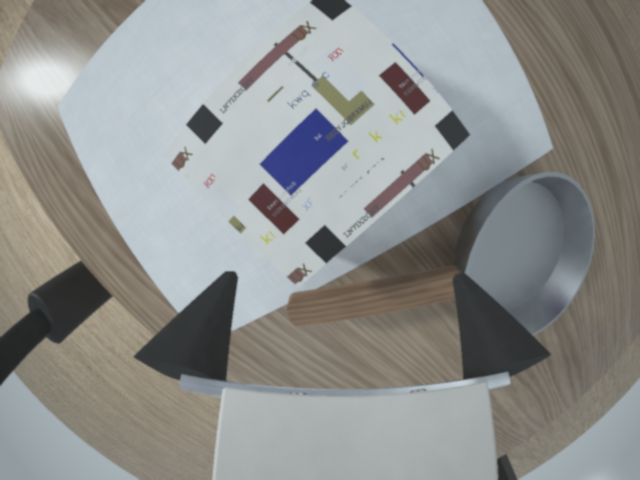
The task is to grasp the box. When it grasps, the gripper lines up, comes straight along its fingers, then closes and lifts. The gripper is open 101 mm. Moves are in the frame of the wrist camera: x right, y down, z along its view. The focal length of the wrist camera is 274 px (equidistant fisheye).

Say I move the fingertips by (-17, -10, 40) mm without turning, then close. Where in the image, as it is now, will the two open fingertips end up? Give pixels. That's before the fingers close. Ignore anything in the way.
(230, 249) and (398, 252)

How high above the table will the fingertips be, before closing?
51 mm

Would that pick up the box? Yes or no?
No

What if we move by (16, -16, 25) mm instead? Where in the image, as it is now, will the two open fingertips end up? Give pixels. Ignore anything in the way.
(279, 240) and (458, 242)

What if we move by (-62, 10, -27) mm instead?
(98, 297) and (322, 320)
